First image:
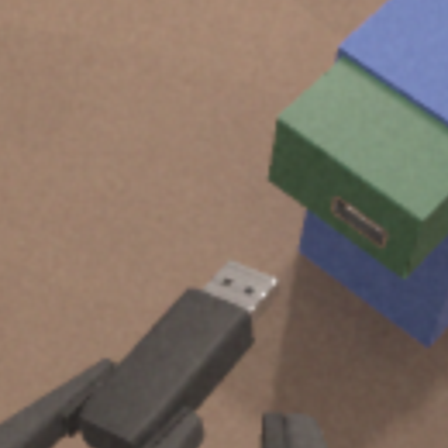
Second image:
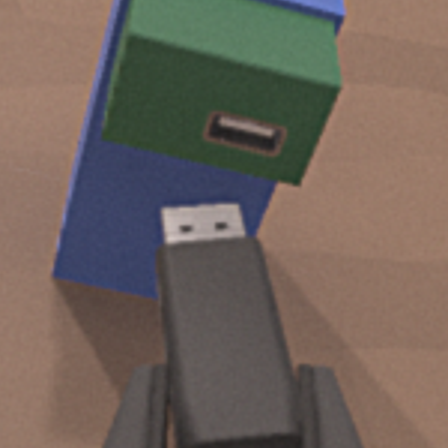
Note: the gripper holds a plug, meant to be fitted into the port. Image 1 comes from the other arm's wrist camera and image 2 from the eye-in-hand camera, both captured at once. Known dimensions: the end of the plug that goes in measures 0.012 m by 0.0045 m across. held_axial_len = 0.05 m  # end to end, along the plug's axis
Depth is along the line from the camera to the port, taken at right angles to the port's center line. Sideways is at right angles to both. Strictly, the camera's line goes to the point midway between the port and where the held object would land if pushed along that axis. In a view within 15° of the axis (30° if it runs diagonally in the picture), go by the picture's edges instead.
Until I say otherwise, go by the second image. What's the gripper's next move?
Tilt the plug's tail end 7 degrees left and 4 degrees to the far side, pivoting on its tip. Roll it 17 degrees clockwise, as seen from its tail end. Shift the plug 7.3 mm right and 1.3 mm to the far side. Then guide it straight in.
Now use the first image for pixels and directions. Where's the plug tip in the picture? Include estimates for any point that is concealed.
(254, 276)
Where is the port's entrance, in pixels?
(359, 221)
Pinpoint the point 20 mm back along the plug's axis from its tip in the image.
(198, 340)
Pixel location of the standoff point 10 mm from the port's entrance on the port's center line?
(328, 251)
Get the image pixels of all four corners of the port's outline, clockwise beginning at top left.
(336, 197), (385, 232), (381, 245), (333, 211)
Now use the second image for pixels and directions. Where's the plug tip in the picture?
(200, 217)
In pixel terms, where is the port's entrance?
(245, 133)
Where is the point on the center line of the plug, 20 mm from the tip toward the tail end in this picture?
(215, 300)
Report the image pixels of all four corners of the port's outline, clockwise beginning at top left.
(214, 113), (283, 130), (274, 153), (206, 136)
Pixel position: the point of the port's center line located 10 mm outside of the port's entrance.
(245, 168)
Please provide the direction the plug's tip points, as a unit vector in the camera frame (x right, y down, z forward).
[-0.13, -0.59, 0.80]
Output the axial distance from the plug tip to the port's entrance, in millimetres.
24.6
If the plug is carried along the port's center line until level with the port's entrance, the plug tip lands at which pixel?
(203, 127)
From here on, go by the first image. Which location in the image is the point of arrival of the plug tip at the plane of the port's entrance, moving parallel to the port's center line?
(330, 203)
